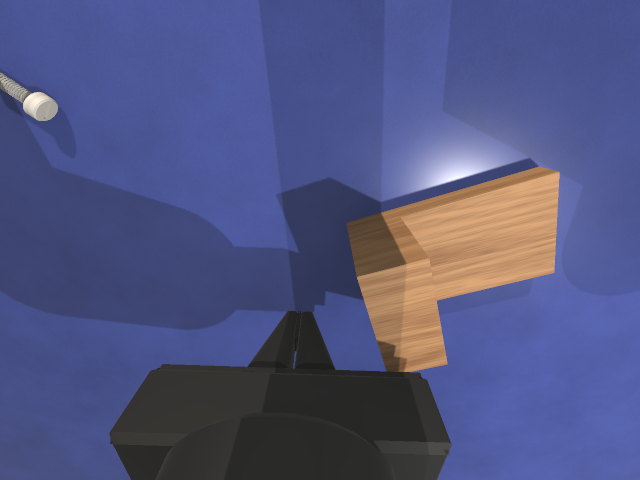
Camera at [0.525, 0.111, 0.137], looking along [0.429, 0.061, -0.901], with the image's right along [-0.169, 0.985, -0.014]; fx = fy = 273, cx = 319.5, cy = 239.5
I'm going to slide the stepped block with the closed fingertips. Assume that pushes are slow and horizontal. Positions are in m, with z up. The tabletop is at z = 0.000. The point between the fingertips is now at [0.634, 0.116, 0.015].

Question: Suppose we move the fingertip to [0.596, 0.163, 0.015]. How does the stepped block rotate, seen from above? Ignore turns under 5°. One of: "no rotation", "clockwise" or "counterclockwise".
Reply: no rotation

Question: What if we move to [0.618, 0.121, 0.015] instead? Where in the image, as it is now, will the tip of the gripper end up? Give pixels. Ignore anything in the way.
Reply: [312, 297]

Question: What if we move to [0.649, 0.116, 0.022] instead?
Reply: [295, 345]
